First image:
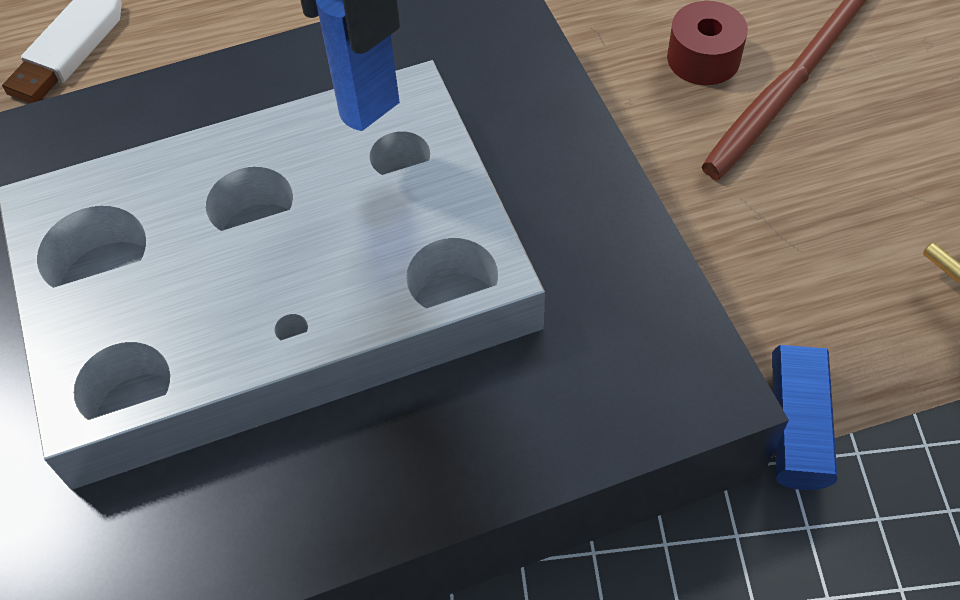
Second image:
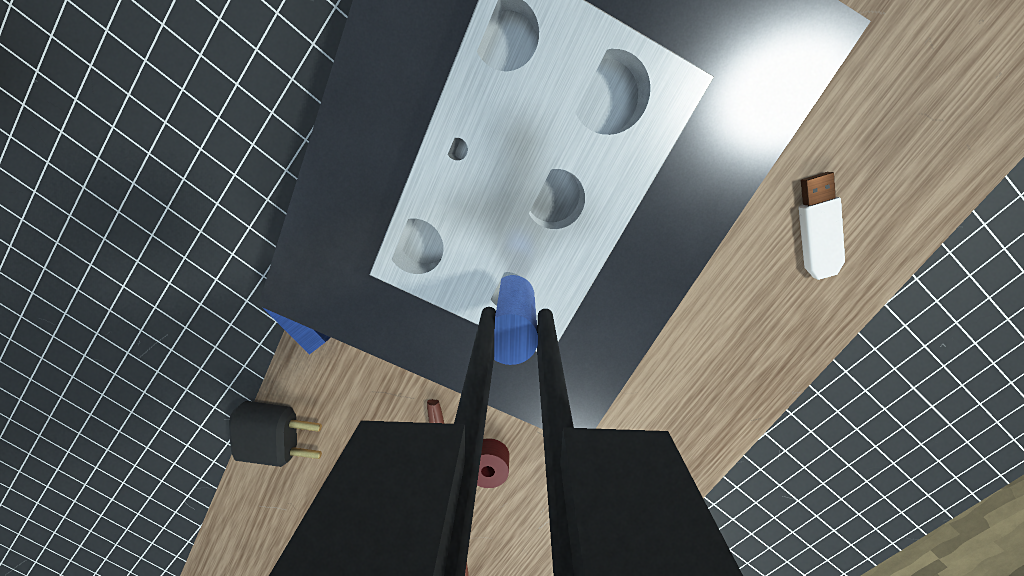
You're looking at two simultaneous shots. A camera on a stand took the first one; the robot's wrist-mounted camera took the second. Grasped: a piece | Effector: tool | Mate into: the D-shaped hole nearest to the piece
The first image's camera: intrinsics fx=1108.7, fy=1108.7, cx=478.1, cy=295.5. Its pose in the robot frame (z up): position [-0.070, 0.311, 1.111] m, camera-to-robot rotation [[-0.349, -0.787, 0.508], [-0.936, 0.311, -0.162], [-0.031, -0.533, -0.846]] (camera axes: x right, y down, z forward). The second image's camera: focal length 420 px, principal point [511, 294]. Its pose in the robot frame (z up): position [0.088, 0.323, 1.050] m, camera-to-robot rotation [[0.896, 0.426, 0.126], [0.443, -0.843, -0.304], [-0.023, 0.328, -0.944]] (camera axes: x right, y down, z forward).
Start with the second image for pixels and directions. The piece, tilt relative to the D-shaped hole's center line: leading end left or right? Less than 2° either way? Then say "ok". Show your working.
Leading end at [513, 295]
30 mm back along its center line: [510, 331]
If it were straight, that would be at [510, 331]
The difference has a component of 0.0 px left
At about 3.68 px/mm, that's 0.0 / 3.68 = 0.0 mm
Its back end leans asin(0.0 / 30) = 0° that way
Answer: ok

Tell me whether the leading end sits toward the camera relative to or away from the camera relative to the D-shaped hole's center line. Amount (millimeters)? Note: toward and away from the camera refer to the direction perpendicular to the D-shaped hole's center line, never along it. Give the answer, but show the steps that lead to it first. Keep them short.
The second image: leading end at [513, 295], D-shaped hole at [507, 291]
The first image: leading end at [369, 107], D-shaped hole at [399, 154]
Let g be the gap along the axis, d the offset away from the second image's camera, and s the offset to the right in the second image
s ≈ 2.1 mm
In the second image it looks 1.3 mm out along the axis: 0.32 g + 0.95 d - 0.02 s = 1.3
In the first image it looks 11.8 mm out along the axis: 0.64 g + 0.43 d + 0.64 s = 11.8
Solving: g = 19.9 mm, d = -5.3 mm
Answer: Toward, 5.3 mm

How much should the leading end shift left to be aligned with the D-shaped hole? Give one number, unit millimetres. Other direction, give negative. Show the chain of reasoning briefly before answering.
Leading end at [513, 295], D-shaped hole at [507, 291]
Gap along the axis ≈ 19.8 mm
Pushed straight in, it lands at [514, 278]
Its miss has a component of 5.3 px right
Scale that way ≈ 2.59 px/mm
Offset = 5.3 / 2.59 = 2.0 mm
Answer: 2.0

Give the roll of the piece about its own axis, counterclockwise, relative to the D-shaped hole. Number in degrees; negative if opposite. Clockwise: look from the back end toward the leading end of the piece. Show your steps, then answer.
Across its leading end, its midline runs from [496, 295] to [529, 296]
Matched to the D-shaped hole, that would run from [498, 288] to [528, 302]
So it's rolled about 25° counterclockwise
Answer: 25

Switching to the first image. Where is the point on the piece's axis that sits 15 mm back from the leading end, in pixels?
[361, 62]

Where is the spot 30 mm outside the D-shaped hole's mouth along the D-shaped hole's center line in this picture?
[387, 70]

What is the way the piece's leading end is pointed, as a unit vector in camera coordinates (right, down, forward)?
[0.03, 0.53, 0.85]

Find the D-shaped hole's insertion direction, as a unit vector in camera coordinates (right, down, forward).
[0.03, 0.53, 0.85]

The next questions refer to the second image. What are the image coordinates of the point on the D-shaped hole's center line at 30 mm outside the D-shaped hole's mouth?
[504, 320]

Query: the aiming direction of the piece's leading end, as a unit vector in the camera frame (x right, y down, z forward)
[0.02, -0.33, 0.94]

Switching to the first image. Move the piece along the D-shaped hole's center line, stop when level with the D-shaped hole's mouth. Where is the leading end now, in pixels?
[378, 161]
